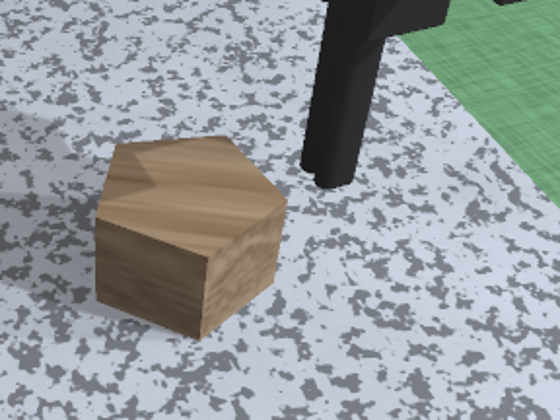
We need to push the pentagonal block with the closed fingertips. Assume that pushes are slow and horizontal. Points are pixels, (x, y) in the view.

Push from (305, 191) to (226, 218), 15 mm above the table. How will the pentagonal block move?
It slides along with almost no turn.
